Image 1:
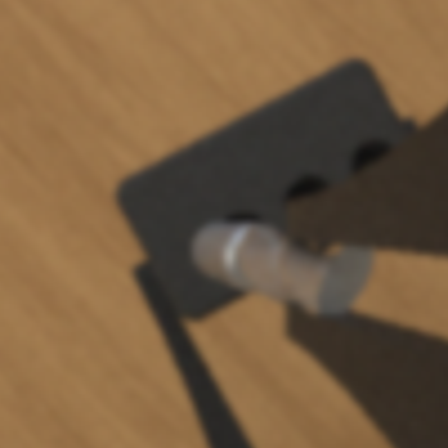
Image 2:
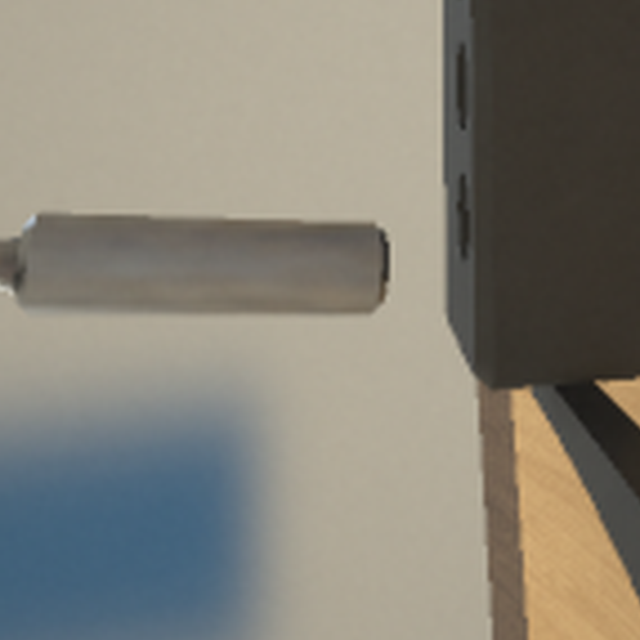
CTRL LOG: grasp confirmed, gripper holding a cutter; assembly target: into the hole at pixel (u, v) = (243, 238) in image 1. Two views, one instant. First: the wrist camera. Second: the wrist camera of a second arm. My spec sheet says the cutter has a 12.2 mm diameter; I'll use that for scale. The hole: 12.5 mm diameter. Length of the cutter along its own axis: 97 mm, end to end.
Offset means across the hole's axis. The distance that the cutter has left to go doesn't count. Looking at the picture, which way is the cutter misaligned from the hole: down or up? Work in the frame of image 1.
Down
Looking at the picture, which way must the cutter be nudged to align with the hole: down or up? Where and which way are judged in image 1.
Up
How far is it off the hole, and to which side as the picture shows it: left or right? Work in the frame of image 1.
5.9 mm to the left
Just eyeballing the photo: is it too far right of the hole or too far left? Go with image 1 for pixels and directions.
It's too far left.
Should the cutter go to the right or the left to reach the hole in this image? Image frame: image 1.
The right
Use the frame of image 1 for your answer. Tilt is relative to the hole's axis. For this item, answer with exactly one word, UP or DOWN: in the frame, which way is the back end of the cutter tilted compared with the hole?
DOWN
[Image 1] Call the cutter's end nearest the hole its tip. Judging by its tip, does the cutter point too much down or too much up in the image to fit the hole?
up
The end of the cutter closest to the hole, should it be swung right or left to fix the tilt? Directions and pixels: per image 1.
It should be swung right.
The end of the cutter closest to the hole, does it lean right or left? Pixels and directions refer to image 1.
It leans left.
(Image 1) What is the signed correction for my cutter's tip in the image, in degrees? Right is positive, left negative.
8°
